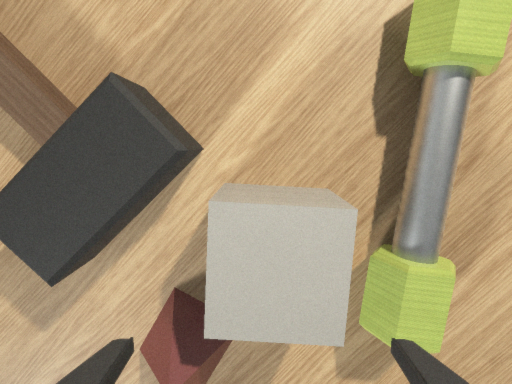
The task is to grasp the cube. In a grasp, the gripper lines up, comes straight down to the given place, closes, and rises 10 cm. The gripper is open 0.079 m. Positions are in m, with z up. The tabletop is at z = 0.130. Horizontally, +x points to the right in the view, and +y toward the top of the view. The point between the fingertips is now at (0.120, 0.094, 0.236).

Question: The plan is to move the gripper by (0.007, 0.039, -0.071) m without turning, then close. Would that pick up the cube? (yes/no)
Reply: no

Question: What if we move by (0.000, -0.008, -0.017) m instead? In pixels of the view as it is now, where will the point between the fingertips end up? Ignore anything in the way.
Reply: (261, 336)

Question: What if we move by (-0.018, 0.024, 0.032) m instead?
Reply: (172, 329)
